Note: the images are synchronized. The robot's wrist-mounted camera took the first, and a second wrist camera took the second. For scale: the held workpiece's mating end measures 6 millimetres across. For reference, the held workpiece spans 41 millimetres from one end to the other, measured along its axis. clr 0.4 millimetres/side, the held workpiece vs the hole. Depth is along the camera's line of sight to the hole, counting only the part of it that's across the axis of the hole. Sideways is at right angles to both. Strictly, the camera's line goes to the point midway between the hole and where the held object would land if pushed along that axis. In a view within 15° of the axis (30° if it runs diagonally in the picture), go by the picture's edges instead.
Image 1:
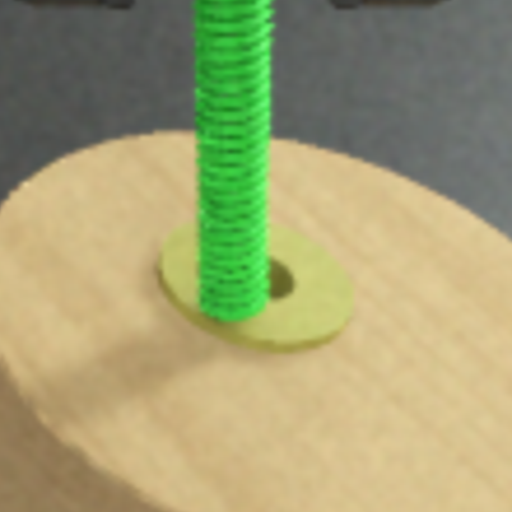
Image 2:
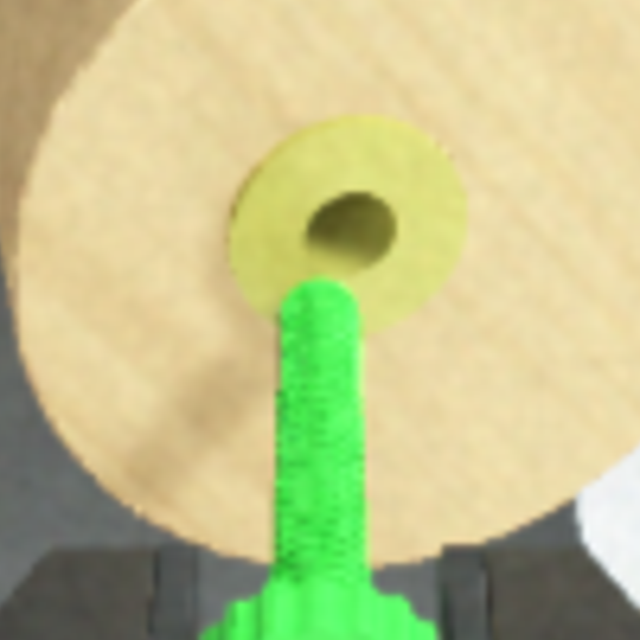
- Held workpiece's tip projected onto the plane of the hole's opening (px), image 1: (230, 309)
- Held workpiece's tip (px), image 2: (319, 312)
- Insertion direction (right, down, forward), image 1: [-0.24, 0.81, 0.53]
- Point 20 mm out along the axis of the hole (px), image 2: (432, 396)
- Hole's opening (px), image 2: (350, 233)
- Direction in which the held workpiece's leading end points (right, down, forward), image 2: [0.00, -0.35, 0.94]
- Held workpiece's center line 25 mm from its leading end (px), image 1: (232, 35)
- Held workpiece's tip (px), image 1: (232, 302)
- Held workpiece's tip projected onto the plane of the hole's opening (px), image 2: (317, 306)
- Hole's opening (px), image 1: (257, 275)
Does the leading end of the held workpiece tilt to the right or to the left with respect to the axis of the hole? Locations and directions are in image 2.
Right
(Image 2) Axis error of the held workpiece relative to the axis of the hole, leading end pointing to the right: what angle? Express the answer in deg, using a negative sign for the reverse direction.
13
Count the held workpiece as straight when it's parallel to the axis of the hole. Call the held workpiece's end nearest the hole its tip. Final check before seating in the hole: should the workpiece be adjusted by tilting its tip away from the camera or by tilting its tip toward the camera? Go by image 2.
It should be adjusted by tilting its tip 6° toward the camera.
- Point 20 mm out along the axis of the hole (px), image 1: (319, 82)
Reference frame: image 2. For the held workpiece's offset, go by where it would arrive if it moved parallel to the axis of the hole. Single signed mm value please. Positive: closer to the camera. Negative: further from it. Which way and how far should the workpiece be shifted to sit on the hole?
4
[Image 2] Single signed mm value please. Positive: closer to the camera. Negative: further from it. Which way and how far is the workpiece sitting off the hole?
-4
